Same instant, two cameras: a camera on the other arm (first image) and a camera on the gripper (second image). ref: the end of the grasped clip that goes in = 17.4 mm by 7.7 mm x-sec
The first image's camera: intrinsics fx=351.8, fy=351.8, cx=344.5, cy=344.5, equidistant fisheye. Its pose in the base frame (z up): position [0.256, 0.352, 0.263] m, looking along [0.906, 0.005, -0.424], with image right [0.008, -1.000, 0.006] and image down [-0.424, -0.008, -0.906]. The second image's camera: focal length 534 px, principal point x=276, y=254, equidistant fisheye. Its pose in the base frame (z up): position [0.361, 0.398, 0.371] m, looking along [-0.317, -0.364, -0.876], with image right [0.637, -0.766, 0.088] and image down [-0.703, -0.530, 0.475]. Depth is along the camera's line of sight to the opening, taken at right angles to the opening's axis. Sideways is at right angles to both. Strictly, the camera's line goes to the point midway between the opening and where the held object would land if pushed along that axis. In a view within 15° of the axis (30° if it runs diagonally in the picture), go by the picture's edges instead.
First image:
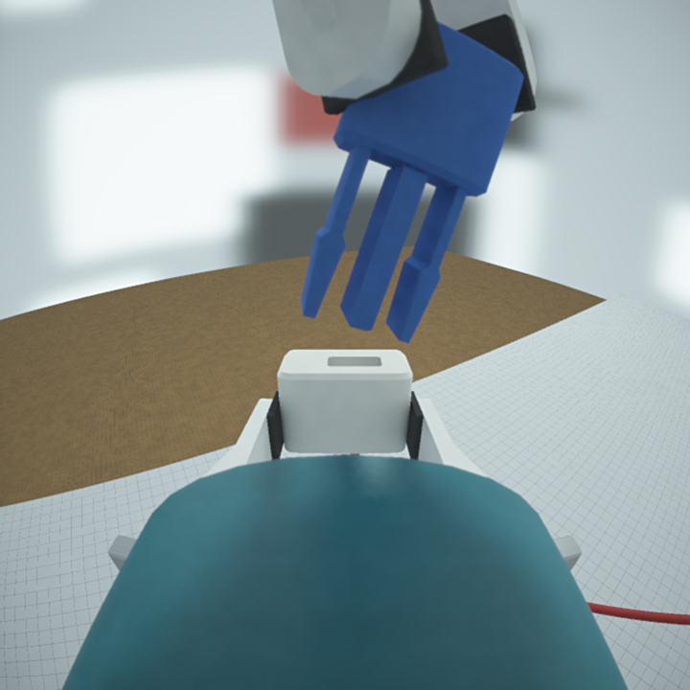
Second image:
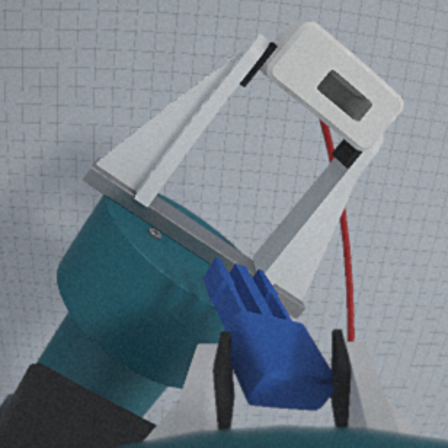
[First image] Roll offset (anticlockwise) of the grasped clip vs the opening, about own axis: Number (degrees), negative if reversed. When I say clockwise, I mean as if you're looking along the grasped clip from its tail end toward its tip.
10
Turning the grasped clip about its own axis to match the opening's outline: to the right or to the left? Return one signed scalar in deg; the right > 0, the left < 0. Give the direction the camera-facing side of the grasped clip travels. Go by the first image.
-10
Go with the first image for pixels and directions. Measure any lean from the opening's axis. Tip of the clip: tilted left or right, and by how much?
Left by 18°
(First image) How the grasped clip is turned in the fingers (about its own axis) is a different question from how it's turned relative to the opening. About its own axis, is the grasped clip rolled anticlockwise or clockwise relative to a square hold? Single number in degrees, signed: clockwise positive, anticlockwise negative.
34
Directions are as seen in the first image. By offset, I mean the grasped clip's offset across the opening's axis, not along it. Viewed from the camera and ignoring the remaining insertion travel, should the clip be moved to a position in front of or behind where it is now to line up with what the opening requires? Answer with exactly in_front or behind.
behind
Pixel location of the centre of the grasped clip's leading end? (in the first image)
x=353, y=320
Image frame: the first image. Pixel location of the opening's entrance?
x=354, y=361
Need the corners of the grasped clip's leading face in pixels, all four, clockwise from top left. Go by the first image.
x=300, y=299, x=394, y=324, x=409, y=343, x=302, y=315
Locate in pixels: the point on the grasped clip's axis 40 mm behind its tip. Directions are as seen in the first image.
x=444, y=66
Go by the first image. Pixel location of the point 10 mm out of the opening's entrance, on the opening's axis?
x=354, y=332
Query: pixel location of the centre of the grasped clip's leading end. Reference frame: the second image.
x=233, y=274
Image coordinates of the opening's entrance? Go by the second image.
x=345, y=96
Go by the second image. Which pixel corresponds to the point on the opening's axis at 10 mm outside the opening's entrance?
x=353, y=101
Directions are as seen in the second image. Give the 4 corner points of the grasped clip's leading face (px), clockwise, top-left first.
x=215, y=256, x=263, y=270, x=250, y=291, x=202, y=279
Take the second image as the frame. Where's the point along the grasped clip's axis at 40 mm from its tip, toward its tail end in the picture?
x=289, y=382
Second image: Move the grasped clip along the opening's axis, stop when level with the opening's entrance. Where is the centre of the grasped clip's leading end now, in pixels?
x=227, y=231
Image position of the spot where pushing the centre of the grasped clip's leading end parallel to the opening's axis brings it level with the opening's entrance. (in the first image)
x=351, y=483
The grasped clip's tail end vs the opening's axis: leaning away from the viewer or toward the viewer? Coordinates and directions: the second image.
away
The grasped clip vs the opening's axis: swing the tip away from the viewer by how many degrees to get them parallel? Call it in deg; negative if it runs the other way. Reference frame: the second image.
17
